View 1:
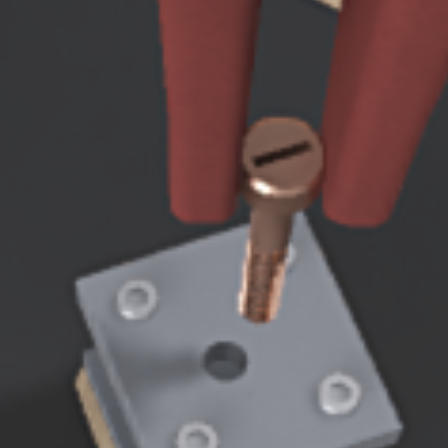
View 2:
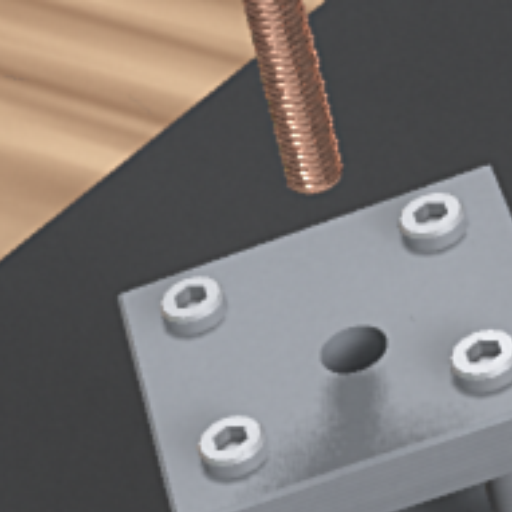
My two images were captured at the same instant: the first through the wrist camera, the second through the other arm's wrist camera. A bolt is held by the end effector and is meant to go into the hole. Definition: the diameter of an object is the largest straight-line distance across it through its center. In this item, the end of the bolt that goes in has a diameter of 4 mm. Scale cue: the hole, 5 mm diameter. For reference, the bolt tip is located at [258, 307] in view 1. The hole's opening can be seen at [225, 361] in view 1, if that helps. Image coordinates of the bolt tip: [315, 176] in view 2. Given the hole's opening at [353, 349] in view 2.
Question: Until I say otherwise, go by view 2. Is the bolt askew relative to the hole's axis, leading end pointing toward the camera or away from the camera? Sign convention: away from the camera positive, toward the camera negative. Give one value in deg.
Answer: 1

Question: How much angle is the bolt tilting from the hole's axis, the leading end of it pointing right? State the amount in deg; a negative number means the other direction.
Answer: -3

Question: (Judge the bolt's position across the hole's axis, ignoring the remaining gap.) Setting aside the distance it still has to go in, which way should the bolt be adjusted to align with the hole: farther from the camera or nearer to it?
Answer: Nearer
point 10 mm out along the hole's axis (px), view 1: [229, 322]
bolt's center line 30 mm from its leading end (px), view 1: [280, 170]
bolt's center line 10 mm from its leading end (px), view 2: [287, 62]
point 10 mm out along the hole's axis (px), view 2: [320, 245]
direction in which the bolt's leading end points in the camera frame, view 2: [0.29, 0.63, 0.72]
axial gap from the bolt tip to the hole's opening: 14 mm
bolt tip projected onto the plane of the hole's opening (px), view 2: [360, 322]
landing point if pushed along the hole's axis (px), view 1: [250, 362]
